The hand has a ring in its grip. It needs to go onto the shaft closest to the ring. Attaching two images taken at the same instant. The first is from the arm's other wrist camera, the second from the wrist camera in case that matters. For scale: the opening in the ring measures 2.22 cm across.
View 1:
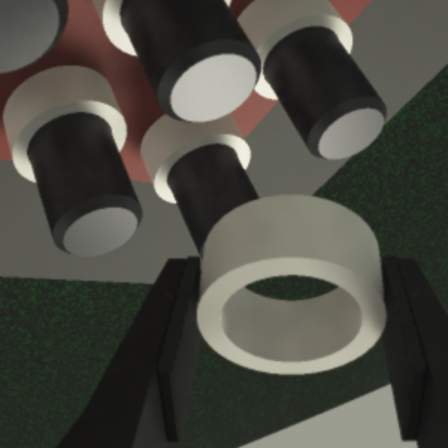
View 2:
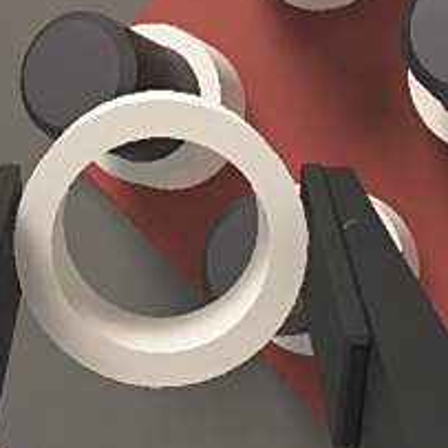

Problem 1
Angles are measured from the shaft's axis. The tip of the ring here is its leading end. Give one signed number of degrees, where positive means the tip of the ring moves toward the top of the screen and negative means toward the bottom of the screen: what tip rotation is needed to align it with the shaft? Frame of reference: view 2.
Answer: -11

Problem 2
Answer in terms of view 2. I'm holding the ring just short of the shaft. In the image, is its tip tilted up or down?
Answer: Up

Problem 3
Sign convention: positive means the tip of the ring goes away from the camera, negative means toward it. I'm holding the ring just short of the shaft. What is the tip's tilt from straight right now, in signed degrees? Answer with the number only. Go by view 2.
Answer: 26

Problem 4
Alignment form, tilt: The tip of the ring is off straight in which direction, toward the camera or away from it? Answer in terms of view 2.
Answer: The tip is off straight by 26° away from the camera.

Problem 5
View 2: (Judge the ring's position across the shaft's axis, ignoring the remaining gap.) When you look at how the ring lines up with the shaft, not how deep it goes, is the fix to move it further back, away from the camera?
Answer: Yes

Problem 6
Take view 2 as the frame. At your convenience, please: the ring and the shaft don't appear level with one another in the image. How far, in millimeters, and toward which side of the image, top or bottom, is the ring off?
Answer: Toward the top, 3.5 mm

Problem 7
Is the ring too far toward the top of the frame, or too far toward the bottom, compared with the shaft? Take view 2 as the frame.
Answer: Too far toward the top

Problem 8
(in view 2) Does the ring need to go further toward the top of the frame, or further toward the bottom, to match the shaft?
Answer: Further toward the bottom
